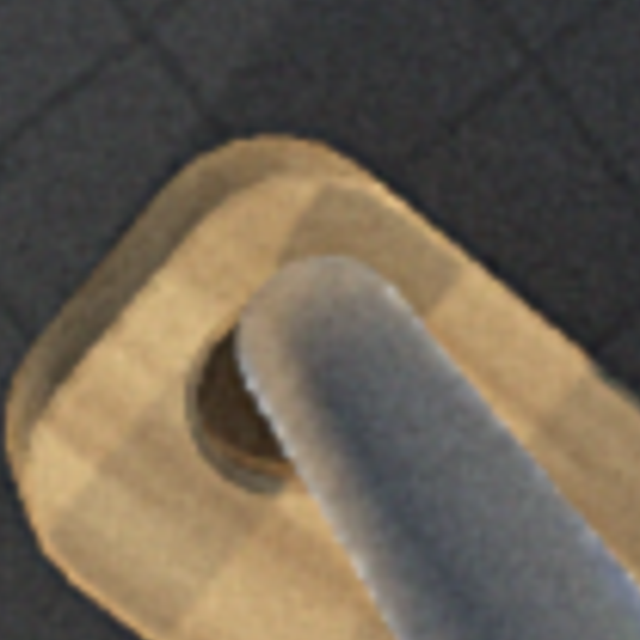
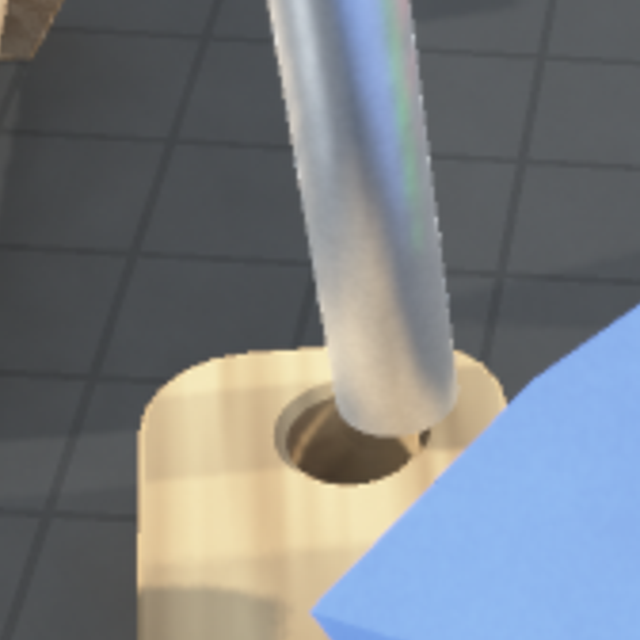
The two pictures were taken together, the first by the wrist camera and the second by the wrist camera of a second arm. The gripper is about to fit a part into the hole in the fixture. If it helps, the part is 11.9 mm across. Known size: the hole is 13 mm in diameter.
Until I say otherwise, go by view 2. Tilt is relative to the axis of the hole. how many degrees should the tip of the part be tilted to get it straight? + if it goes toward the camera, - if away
+2°
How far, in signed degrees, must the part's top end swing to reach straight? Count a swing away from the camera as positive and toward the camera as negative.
+2°
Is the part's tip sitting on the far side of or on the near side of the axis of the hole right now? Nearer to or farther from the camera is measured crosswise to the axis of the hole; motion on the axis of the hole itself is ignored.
far side
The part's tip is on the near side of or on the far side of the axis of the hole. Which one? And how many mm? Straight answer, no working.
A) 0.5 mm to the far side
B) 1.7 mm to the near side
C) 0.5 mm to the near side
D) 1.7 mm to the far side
D
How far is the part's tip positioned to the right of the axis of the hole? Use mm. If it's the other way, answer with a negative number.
4.7
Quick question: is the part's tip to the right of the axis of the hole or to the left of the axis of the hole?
right
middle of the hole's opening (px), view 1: (289, 395)
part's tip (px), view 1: (321, 338)
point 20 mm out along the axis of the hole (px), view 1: (341, 463)
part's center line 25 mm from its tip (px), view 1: (391, 439)
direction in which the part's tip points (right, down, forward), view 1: [-0.01, -0.40, 0.92]
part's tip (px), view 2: (397, 393)
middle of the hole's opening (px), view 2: (352, 430)
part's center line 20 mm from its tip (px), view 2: (374, 242)
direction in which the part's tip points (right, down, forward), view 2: [-0.03, 0.69, 0.72]
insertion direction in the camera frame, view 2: [-0.06, 0.72, 0.69]
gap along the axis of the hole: 2.9 mm
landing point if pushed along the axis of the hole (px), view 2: (399, 414)
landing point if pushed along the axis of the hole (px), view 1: (314, 330)
